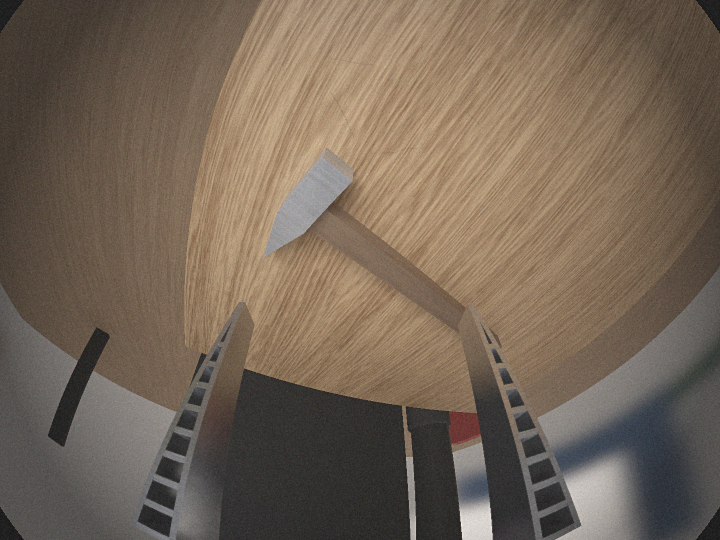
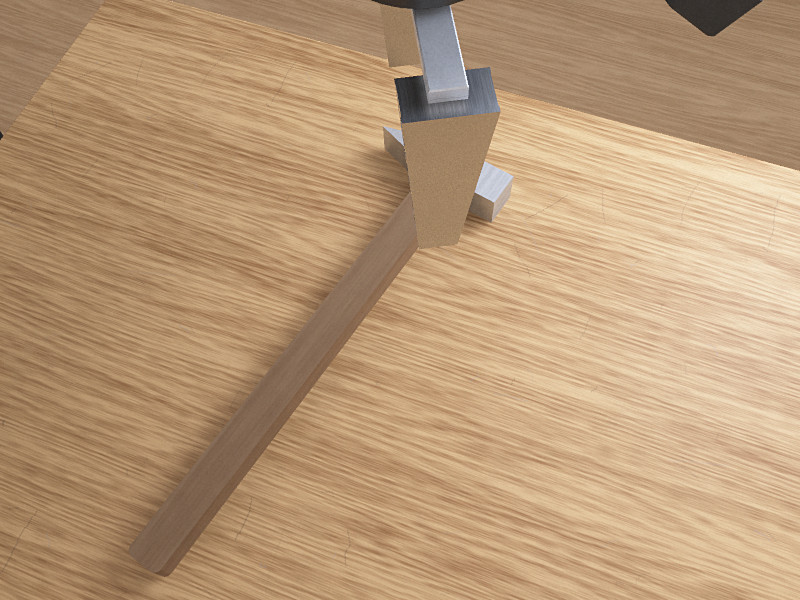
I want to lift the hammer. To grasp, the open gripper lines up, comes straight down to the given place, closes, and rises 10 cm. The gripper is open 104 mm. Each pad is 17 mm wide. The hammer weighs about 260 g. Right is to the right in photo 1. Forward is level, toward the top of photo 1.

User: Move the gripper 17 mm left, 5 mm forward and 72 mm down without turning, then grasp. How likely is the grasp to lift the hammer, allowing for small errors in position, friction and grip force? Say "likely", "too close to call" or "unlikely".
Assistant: too close to call
